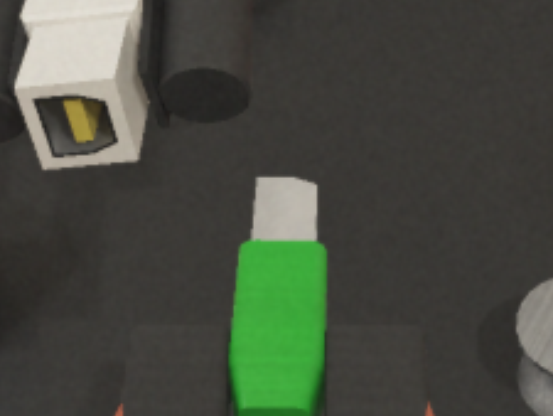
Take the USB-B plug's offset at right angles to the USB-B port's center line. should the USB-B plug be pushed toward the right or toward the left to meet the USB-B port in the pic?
toward the left
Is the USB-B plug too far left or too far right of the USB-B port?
right
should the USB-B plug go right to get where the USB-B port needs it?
no
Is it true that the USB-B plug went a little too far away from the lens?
Yes
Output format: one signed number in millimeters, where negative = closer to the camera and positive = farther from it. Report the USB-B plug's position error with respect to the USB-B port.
3
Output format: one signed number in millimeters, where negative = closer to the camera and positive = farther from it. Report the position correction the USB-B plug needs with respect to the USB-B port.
-3
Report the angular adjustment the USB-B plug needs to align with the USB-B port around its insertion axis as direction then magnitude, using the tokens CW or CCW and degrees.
CCW 7
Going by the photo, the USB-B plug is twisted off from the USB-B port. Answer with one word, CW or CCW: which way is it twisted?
CW
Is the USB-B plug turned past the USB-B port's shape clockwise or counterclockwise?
clockwise
